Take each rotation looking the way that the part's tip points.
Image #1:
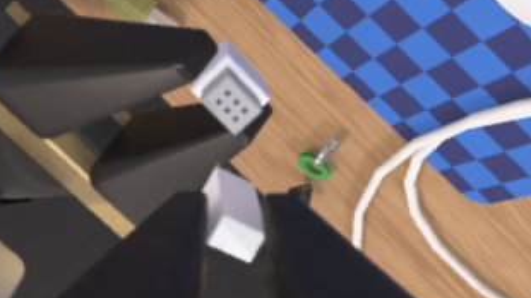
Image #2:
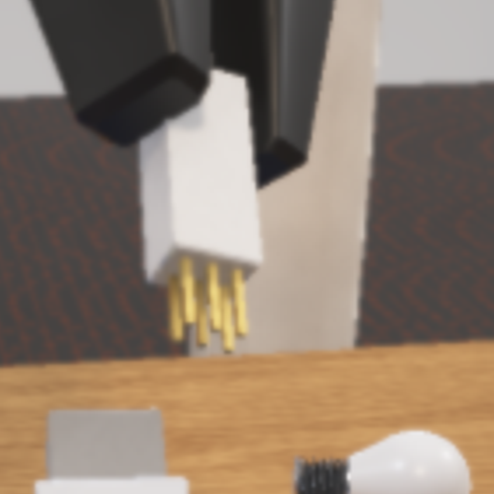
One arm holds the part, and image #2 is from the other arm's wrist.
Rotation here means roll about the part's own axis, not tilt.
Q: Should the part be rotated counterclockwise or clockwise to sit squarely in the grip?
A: Counterclockwise
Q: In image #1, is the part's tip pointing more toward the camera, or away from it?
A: Away
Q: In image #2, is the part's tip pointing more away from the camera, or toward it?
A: Toward
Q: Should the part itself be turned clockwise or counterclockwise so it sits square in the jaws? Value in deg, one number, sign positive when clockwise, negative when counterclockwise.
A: -27
